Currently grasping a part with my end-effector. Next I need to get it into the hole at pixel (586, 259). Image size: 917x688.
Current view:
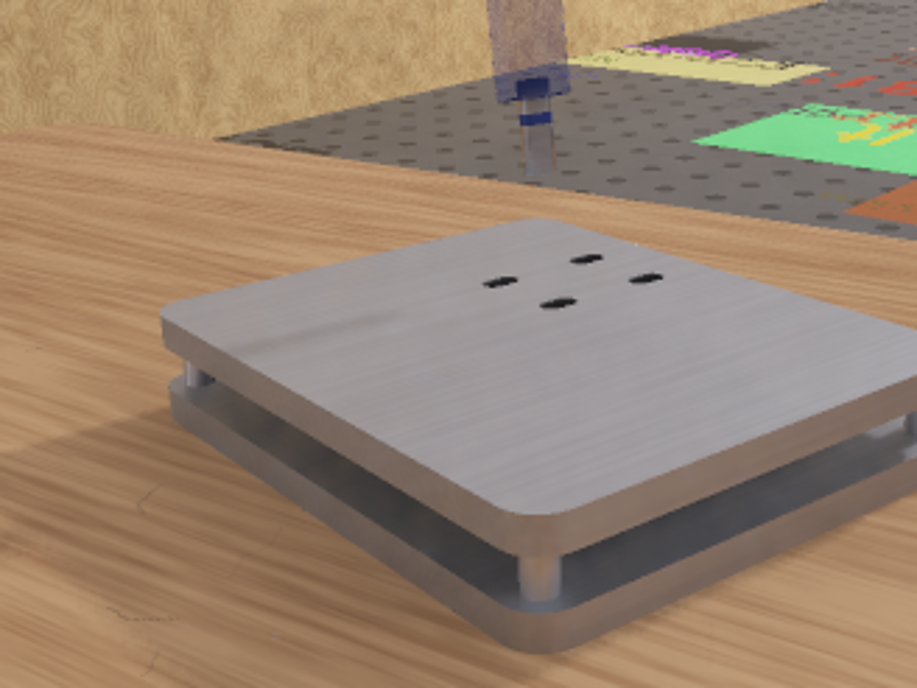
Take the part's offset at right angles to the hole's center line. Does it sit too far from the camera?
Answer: No.

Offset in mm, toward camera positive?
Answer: 8.7 mm

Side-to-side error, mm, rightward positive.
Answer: -7.7 mm

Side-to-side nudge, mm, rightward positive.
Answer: 7.7 mm

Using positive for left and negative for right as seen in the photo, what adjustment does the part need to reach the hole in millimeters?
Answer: -7.7 mm

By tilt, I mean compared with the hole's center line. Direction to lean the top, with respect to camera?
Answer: Toward the camera.

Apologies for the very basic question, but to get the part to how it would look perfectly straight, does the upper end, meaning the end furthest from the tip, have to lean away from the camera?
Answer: No

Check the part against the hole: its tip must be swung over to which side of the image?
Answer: Left
